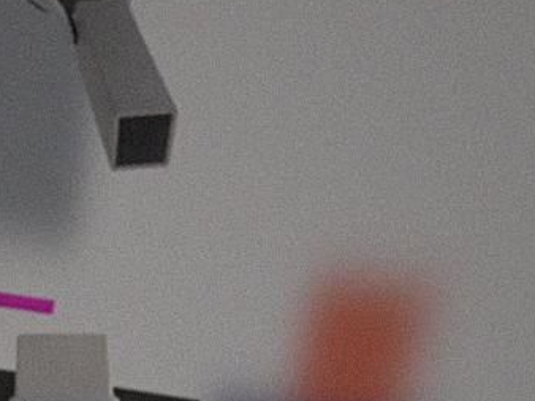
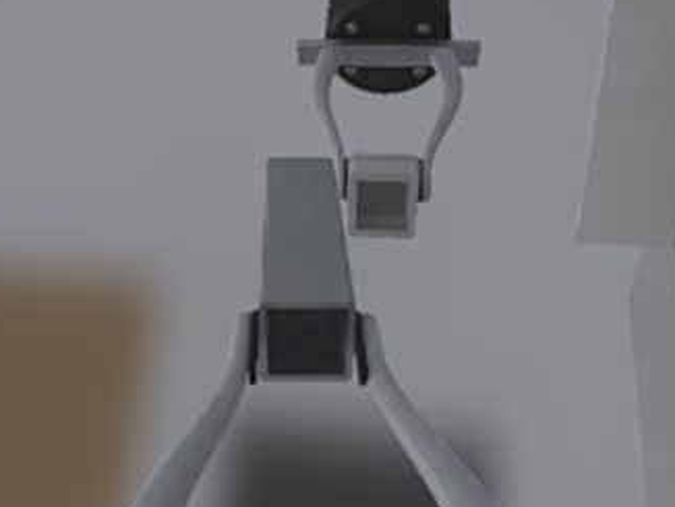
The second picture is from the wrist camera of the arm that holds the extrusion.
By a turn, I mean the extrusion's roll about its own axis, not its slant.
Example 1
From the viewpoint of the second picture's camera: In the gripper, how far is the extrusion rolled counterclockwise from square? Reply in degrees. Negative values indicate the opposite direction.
0

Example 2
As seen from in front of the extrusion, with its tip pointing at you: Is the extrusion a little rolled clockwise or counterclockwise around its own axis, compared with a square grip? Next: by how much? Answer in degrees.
0°

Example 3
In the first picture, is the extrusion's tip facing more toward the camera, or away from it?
toward

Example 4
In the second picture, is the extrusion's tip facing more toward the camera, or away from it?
away
